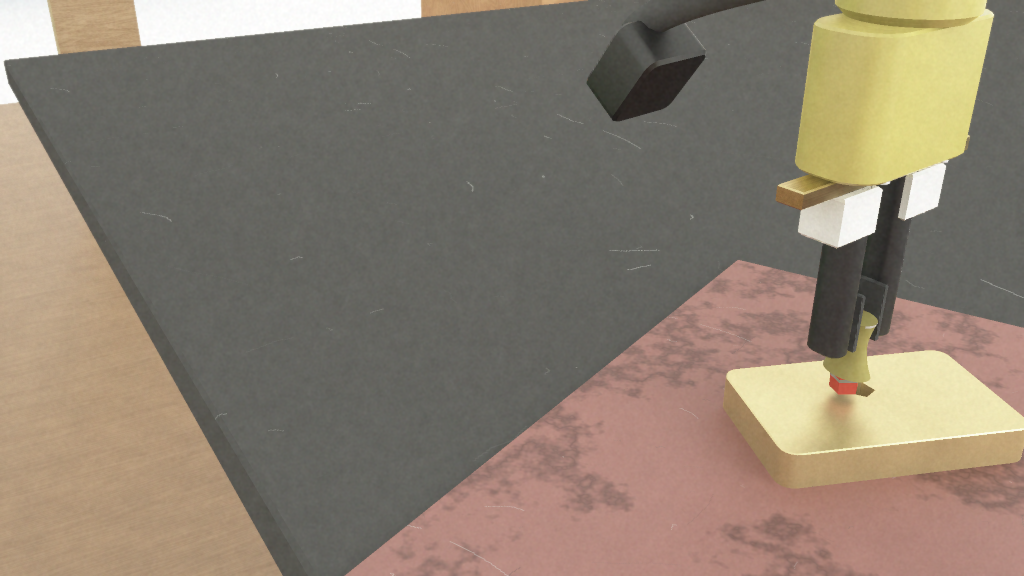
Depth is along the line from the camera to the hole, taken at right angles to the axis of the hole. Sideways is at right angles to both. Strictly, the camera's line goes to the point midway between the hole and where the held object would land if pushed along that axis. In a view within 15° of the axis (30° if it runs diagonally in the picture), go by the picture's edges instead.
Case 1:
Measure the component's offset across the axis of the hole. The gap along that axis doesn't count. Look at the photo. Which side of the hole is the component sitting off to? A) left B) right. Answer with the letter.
A
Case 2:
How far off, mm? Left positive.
5 mm
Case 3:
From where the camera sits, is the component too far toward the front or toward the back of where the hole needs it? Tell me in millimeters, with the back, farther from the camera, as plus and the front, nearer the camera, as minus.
-6 mm
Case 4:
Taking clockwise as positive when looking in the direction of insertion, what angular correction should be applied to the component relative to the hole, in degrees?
21°
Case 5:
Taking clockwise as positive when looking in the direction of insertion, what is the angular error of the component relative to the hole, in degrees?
-21°
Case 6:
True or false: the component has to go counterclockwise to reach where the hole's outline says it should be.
False.
